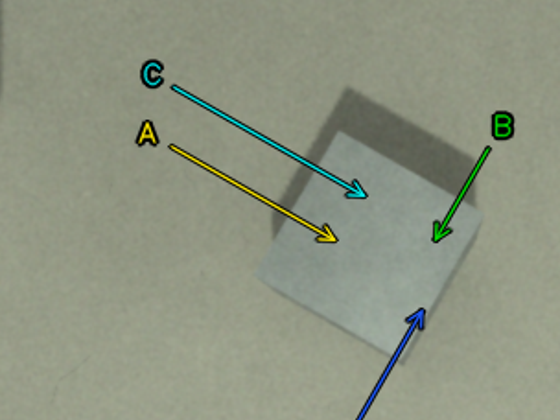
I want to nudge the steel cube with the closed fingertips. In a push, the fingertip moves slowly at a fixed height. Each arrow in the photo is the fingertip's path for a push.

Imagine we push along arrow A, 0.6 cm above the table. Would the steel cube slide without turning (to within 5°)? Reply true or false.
true
